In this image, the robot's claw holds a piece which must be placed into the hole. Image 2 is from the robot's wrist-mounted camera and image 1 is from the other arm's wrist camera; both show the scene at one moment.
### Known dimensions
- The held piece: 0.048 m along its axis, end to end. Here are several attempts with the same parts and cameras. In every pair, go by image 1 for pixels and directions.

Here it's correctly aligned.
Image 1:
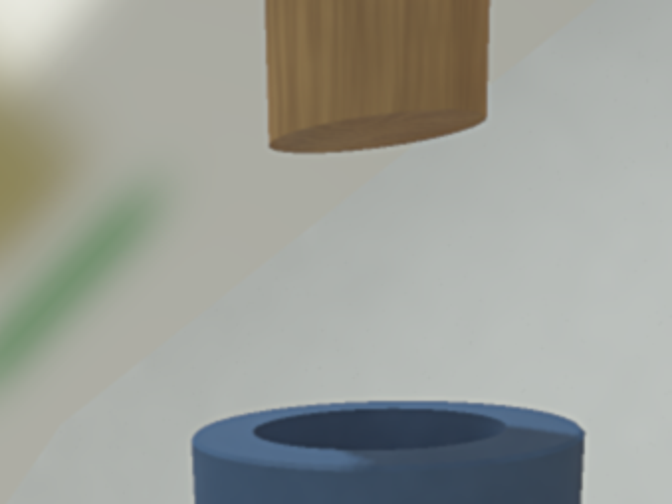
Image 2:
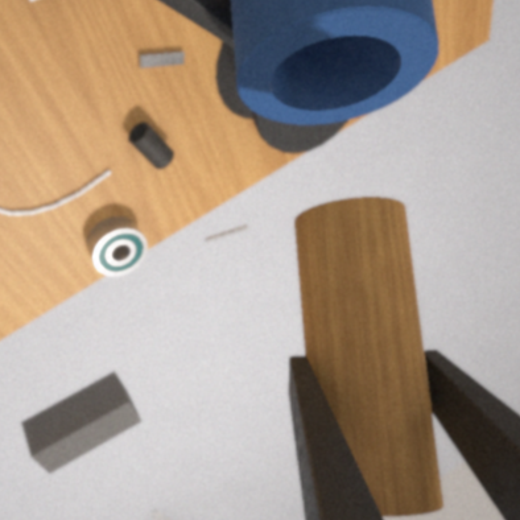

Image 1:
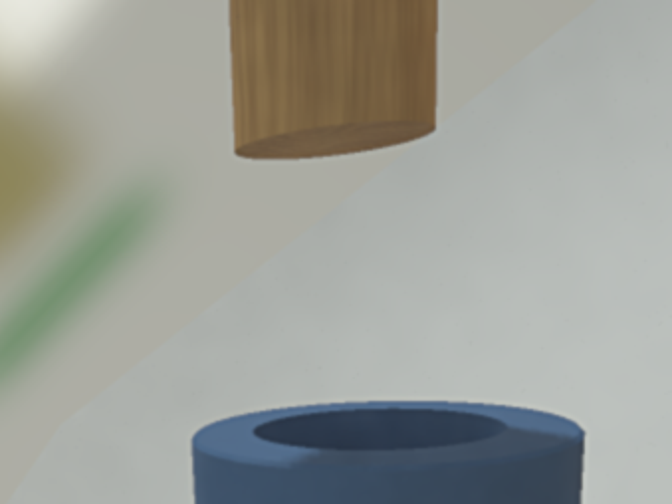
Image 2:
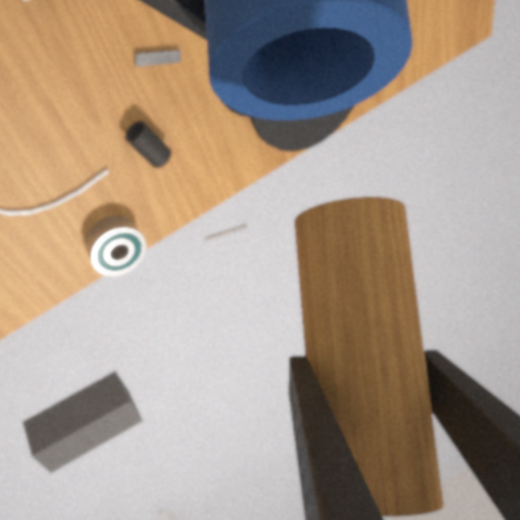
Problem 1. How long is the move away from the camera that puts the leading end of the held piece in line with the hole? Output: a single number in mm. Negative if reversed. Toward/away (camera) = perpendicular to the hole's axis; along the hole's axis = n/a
-4

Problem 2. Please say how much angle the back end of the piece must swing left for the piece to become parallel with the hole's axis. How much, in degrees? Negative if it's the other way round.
0
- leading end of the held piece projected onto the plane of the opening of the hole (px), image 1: (335, 420)
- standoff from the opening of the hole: 28 mm

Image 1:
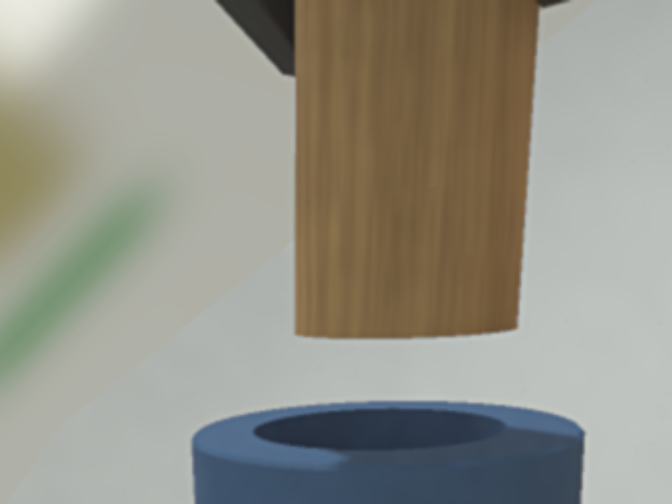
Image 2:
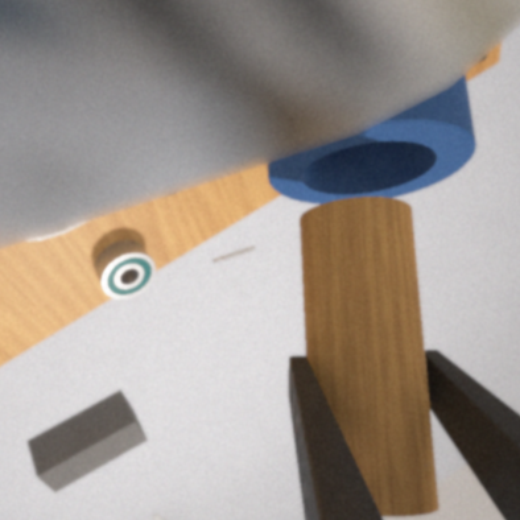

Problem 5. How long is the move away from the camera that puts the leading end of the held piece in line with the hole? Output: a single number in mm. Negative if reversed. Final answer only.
+4

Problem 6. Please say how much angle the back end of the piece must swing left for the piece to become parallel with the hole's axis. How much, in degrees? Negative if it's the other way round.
+2
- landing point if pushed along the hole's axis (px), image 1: (400, 433)
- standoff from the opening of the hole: 10 mm

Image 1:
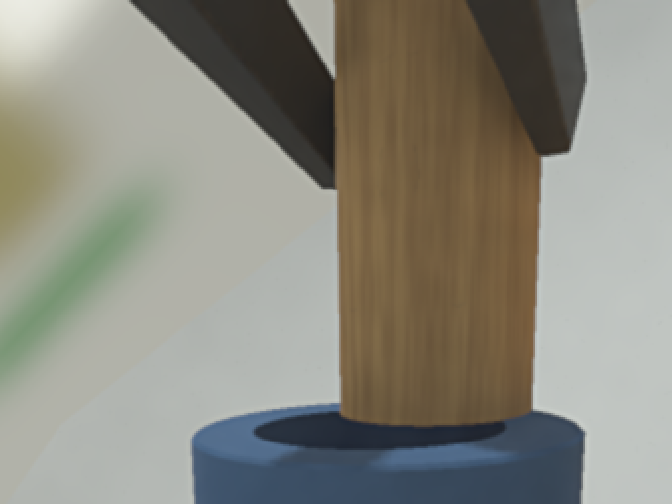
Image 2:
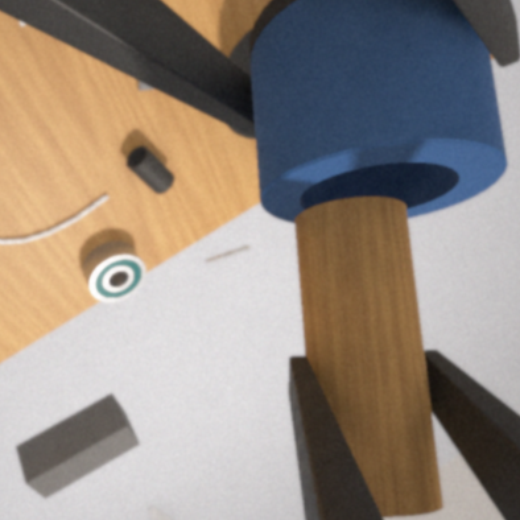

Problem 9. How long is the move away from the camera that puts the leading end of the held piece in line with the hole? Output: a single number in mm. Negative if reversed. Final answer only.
-9

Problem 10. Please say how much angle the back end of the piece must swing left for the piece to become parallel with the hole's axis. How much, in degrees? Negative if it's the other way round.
0
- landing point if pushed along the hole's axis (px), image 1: (432, 411)
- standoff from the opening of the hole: 0 mm

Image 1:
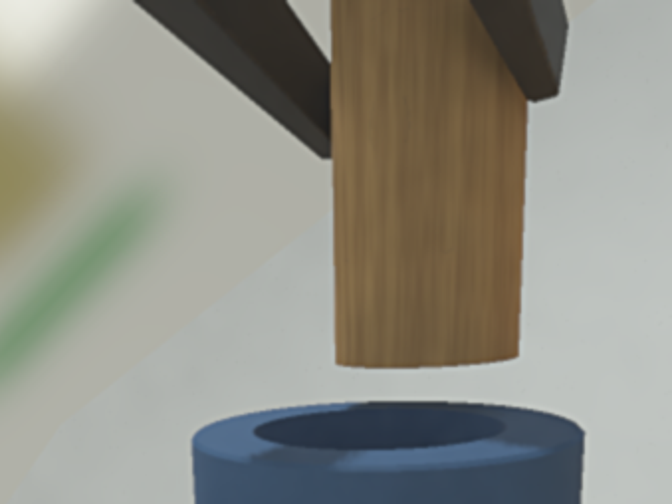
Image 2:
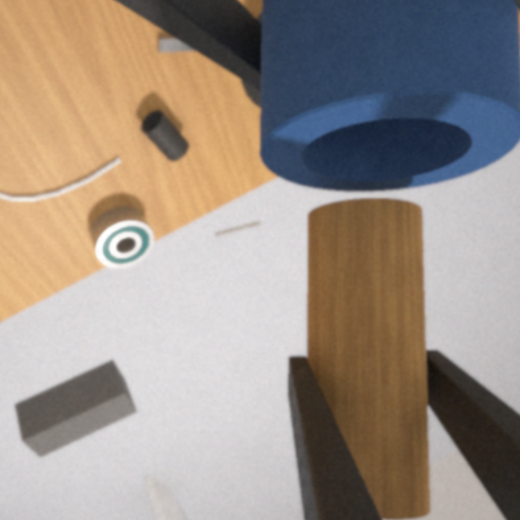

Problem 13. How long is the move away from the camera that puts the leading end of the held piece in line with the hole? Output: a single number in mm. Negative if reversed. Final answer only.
-14

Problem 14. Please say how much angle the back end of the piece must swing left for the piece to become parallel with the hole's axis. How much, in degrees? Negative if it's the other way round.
0
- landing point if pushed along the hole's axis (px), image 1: (422, 405)
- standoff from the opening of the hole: 5 mm
